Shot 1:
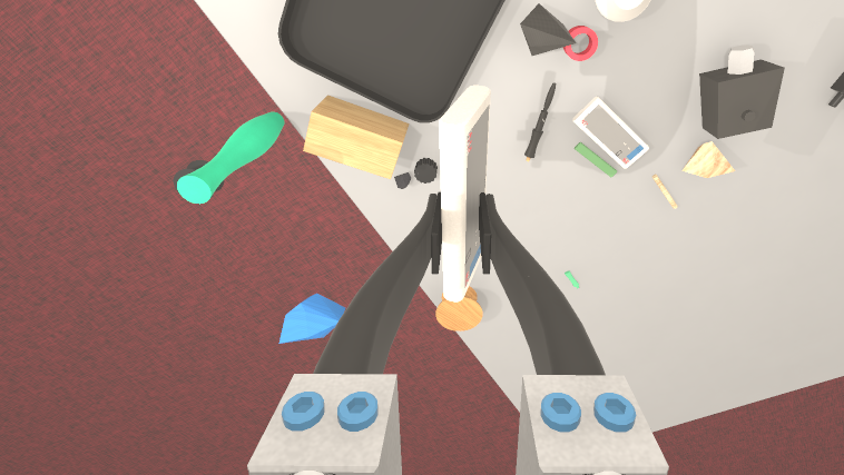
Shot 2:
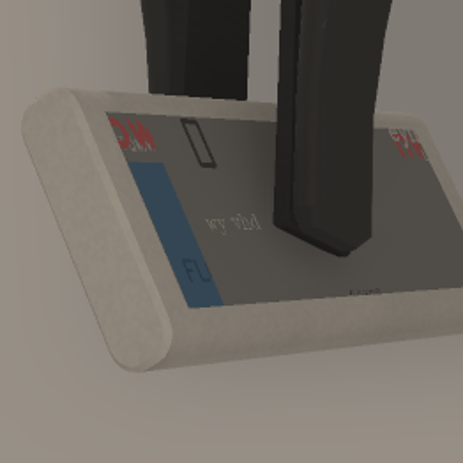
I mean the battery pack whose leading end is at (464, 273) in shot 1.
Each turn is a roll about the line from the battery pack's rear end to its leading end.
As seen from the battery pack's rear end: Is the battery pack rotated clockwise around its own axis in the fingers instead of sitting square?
Yes
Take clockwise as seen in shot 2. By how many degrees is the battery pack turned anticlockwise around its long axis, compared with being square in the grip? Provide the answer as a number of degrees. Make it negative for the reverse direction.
19.1
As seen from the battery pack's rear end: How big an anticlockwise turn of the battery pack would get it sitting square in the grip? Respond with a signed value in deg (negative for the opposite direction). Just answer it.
19.1
